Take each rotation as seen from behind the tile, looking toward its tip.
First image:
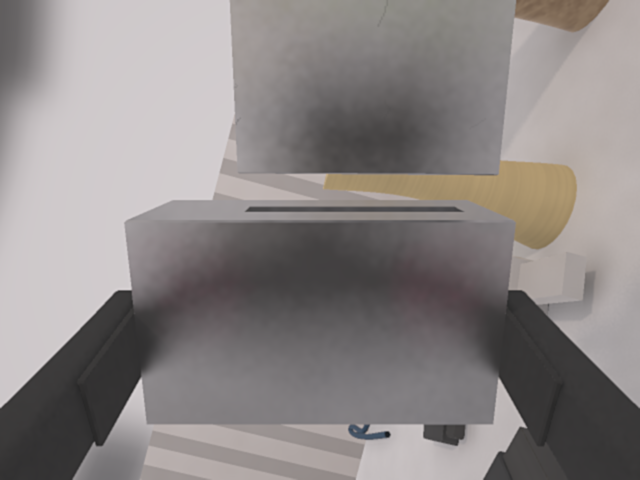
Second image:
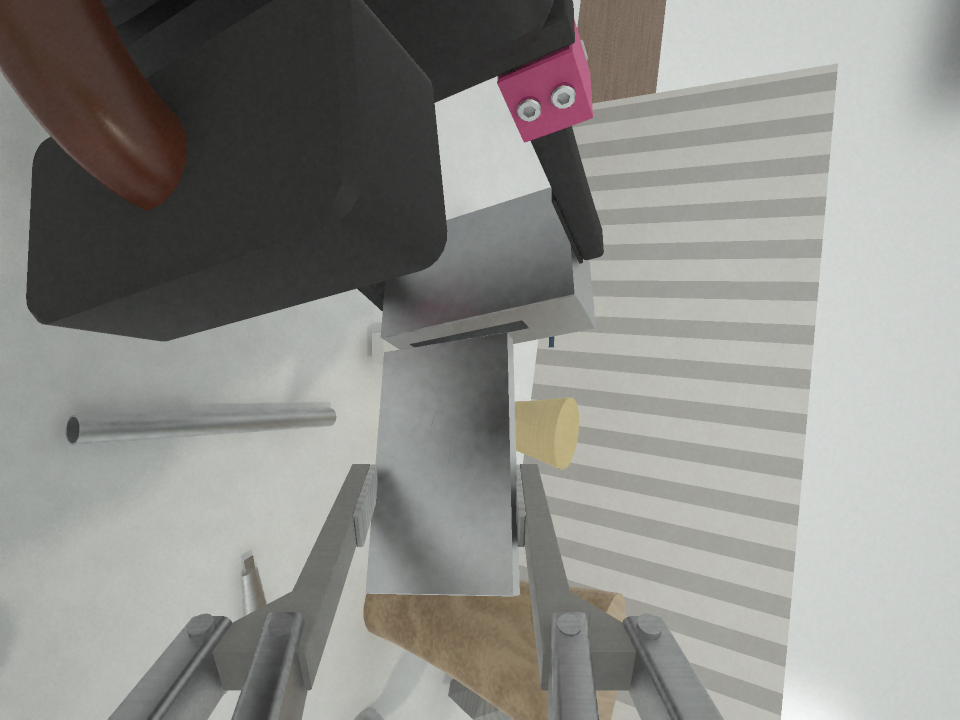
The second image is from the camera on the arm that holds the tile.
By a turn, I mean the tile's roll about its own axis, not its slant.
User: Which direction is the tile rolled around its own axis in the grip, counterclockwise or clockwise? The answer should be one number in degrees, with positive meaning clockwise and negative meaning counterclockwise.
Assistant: -21
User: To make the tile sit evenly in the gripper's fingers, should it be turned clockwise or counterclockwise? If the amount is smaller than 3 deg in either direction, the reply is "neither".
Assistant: Clockwise
